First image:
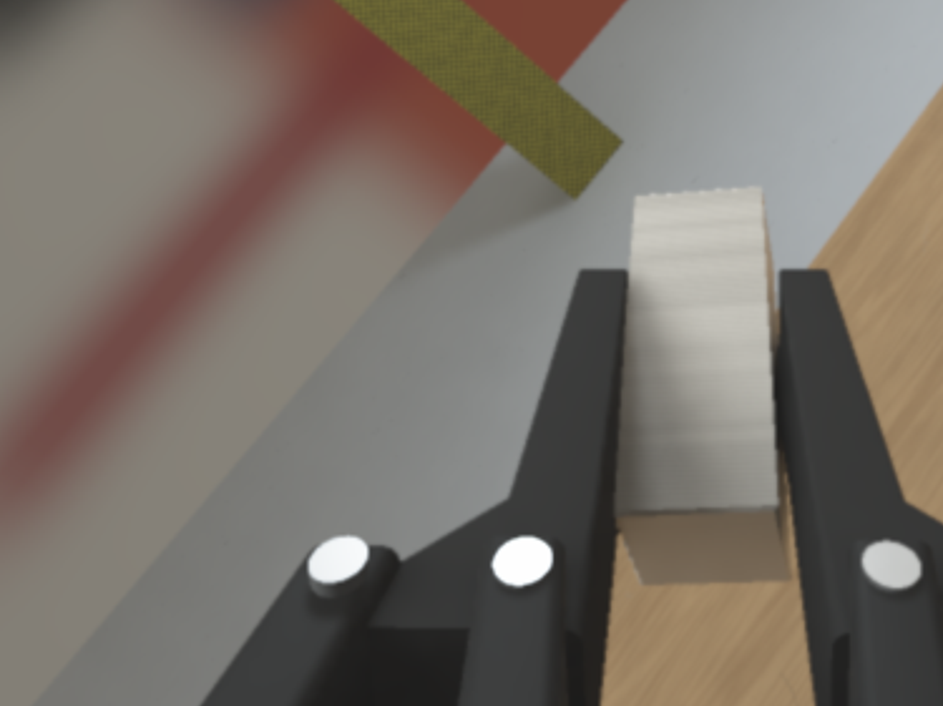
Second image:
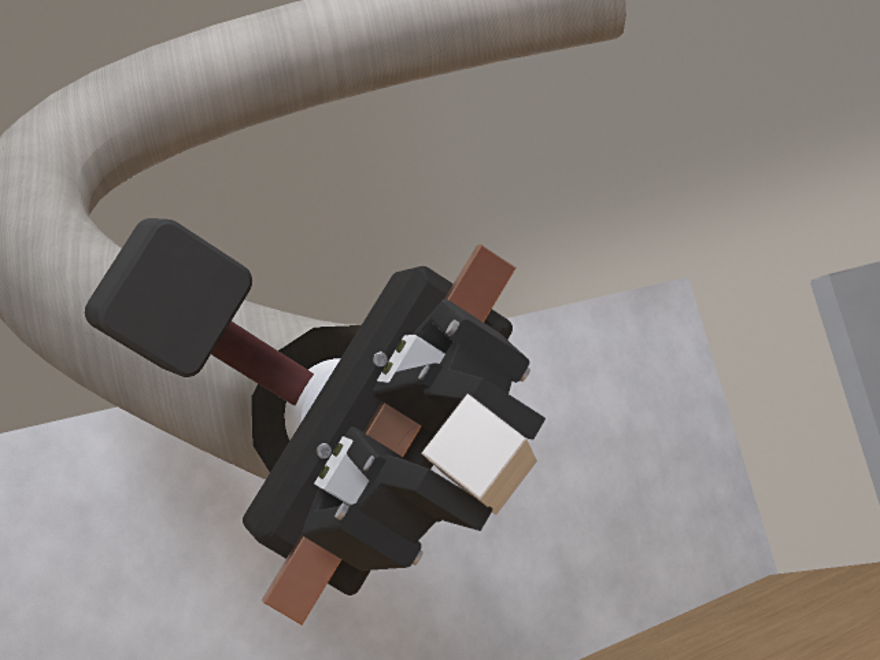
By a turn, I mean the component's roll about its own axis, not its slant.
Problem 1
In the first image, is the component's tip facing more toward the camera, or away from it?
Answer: away
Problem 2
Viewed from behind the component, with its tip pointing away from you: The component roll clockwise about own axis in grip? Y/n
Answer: no
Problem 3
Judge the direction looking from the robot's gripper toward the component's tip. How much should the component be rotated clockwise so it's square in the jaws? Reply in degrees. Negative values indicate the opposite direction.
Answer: 7
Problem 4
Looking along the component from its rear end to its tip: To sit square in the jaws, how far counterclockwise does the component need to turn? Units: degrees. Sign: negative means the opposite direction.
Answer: -7
